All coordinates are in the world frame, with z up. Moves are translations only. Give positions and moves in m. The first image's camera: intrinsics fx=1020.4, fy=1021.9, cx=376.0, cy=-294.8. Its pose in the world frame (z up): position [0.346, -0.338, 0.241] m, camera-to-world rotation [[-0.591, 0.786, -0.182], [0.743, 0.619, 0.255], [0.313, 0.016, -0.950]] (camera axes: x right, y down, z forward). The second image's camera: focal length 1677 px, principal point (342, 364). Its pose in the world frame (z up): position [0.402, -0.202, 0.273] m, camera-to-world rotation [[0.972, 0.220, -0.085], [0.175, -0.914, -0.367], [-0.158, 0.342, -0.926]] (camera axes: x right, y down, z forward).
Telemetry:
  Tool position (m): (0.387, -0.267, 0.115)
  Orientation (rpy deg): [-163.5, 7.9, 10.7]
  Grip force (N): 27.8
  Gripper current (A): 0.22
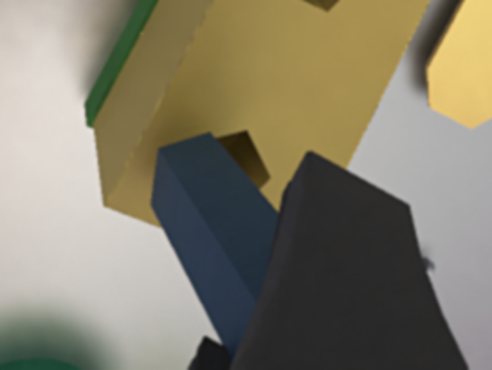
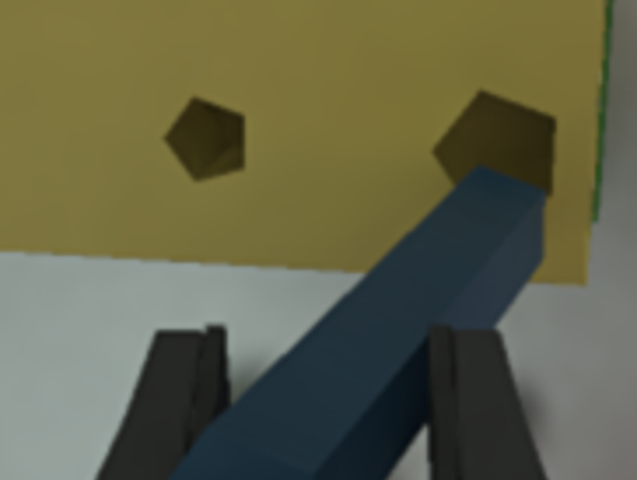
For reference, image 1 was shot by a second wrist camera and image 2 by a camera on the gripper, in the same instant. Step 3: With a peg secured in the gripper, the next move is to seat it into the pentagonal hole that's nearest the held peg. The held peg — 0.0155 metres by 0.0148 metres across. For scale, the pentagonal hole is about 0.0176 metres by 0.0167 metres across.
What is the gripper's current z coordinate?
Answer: 0.115 m
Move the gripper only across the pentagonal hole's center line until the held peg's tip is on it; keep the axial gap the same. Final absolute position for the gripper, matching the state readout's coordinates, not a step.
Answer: (0.385, -0.259, 0.115)
